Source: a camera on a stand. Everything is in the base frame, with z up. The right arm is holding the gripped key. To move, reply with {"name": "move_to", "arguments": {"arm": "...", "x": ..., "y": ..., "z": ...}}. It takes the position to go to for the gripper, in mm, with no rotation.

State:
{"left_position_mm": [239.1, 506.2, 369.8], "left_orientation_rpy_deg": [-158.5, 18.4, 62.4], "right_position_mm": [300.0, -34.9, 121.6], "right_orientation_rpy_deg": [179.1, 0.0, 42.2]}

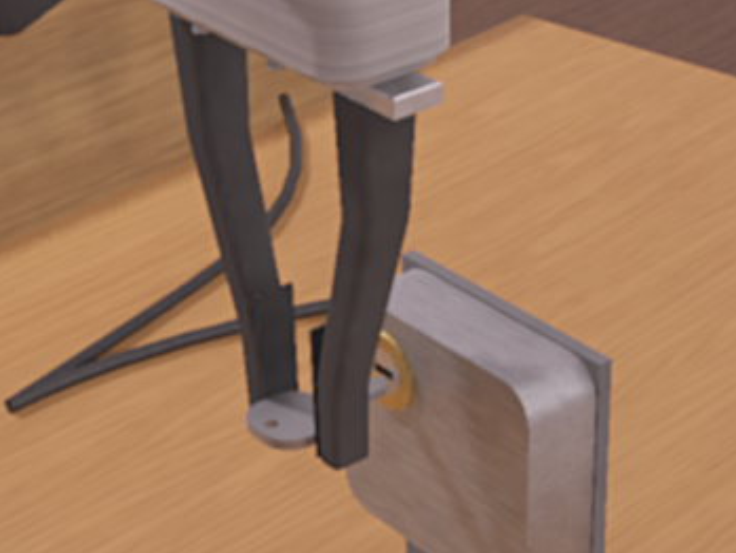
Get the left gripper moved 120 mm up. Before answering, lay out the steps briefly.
Now at [239.1, 506.2, 369.8]
Move by [0.0, 0.0, 120.0]
x: 239.1 + 0.0 = 239.1
y: 506.2 + 0.0 = 506.2
z: 369.8 + 120.0 = 489.8
Answer: {"name": "move_to", "arguments": {"arm": "left", "x": 239.1, "y": 506.2, "z": 489.8}}
